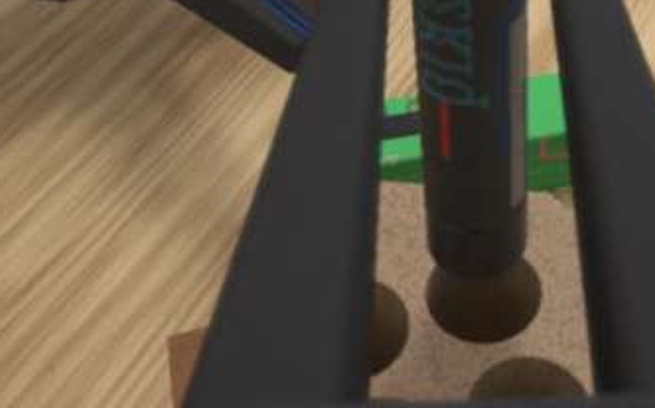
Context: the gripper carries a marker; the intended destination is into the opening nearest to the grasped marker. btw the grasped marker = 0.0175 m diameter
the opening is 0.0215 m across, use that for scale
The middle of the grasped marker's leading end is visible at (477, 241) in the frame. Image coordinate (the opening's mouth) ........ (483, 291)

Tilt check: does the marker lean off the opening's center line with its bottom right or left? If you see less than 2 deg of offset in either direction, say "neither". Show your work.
Bottom at (477, 241)
30 mm back along its center line: (473, 114)
If it were straight, that would be at (475, 114)
The difference has a component of 2.0 px left
At about 6.24 px/mm, that's 2.0 / 6.24 = 0.3 mm
Its top leans asin(0.3 / 30) = 1° that way, so its bottom points right
=> neither
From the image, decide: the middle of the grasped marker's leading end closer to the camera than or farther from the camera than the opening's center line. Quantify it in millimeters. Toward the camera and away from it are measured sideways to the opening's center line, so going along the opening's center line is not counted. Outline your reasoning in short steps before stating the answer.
Bottom at (477, 241), opening at (483, 291)
Gap along the axis ≈ 17.1 mm
Pushed straight in, it lands at (478, 305)
Its miss has a component of 13.2 px closer to the camera
Scale that way ≈ 4.71 px/mm
Offset = 13.2 / 4.71 = 2.8 mm
=> 2.8 mm closer
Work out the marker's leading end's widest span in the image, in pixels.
89
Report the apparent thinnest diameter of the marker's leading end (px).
72
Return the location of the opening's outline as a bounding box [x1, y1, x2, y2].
[425, 244, 542, 343]
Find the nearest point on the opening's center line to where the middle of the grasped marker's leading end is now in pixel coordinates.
(483, 228)
